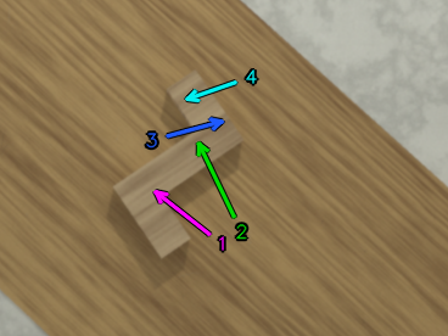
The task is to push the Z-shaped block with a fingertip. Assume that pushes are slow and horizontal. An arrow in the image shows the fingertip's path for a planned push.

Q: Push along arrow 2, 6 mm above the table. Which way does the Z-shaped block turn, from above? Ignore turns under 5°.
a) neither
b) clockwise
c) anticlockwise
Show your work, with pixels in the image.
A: The push goes from (234, 216) to (199, 143).
In the image, it goes mostly up.
The center of mass is at (178, 163).
The push's line passes right of the center of mass.
Pushing up, right of the center of mass, turns it counterclockwise.
Answer: c
